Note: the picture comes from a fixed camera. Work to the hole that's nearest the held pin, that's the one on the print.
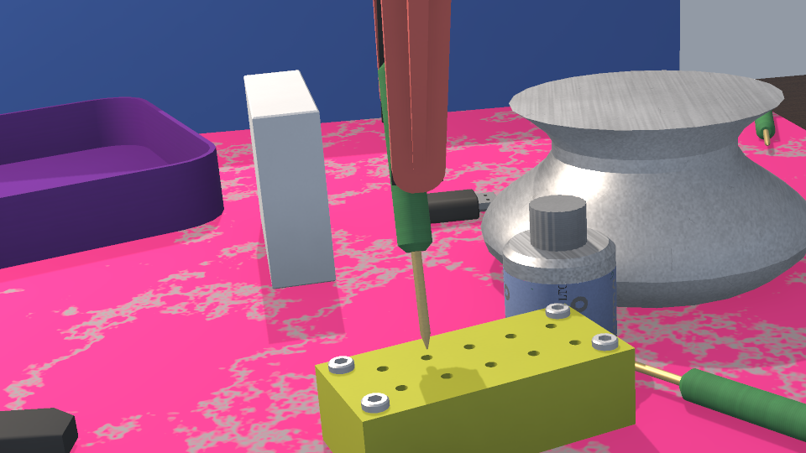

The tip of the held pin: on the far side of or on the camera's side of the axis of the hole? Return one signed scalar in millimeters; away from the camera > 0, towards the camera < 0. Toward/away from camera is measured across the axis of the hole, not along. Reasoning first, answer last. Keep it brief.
Tip at (427, 349), hole at (426, 357)
Gap along the axis ≈ 3.5 mm
Pushed straight in, it lands at (428, 361)
Its miss has a component of 4.2 px towards the camera
Scale that way ≈ 1.68 px/mm
Offset = 4.2 / 1.68 = 2.5 mm
Final answer: -2.5

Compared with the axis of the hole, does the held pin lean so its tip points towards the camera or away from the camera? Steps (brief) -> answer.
If it were straight, the held pin would be seen about 65° from end-on
It's seen about 88° from end-on
Its top leans 88 - 65 = 23° away from the camera, so its tip points towards the camera
Final answer: Towards

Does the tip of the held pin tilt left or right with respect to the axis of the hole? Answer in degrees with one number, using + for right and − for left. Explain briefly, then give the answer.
Tip at (427, 349)
30 mm back along its center line: (413, 233)
If it were straight, that would be at (419, 239)
The difference has a component of 5.0 px left
At about 3.93 px/mm, that's 5.0 / 3.93 = 1.3 mm
Its top leans asin(1.3 / 30) = 2° that way, so its tip points right
Final answer: +2

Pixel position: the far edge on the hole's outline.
(426, 354)

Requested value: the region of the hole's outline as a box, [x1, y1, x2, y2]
[420, 354, 432, 360]

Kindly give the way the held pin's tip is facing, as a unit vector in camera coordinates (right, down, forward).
[0.11, 0.99, -0.07]

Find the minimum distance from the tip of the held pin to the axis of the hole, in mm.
2.5

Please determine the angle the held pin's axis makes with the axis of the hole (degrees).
23
